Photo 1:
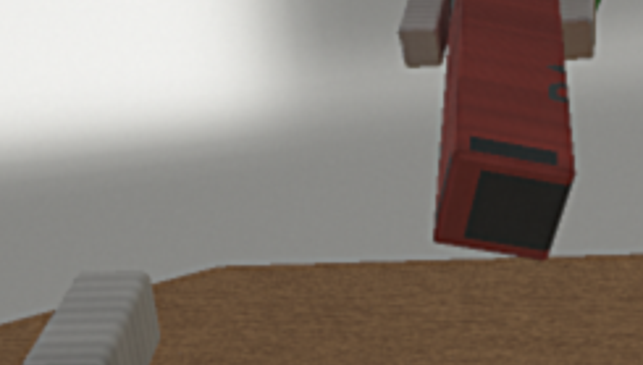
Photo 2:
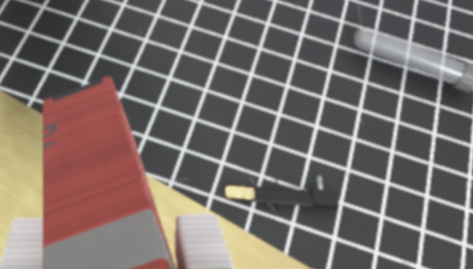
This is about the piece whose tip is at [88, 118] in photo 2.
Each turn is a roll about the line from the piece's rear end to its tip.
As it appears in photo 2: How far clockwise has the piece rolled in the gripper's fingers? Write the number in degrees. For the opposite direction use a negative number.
-19

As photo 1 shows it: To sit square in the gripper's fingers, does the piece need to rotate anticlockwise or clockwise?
anticlockwise

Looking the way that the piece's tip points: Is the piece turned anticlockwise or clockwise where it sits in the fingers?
anticlockwise

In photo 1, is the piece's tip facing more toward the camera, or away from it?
toward
